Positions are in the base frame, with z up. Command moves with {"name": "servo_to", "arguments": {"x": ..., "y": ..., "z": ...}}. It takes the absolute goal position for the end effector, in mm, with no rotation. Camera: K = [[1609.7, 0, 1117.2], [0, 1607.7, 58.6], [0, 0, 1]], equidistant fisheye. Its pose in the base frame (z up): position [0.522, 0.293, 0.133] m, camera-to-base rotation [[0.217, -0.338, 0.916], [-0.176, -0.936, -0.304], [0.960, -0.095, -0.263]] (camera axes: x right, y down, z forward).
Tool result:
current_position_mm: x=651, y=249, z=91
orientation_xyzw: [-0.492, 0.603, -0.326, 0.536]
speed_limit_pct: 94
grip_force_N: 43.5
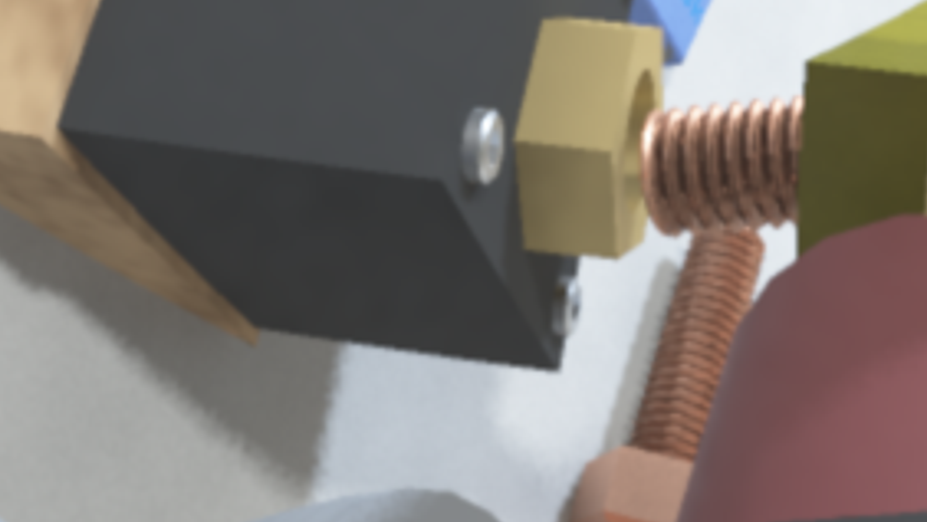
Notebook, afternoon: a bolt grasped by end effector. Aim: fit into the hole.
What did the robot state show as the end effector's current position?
x=651, y=249, z=91
